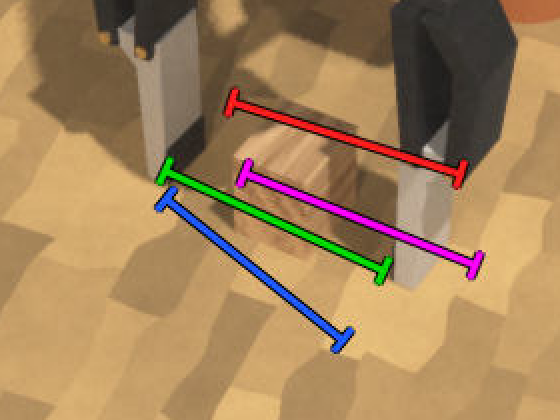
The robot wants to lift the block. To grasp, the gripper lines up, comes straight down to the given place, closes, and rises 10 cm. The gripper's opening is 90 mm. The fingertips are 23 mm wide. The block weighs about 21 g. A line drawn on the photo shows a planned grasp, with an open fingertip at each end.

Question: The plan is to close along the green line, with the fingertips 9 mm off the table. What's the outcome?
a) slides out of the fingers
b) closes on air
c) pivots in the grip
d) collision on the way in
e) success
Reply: e
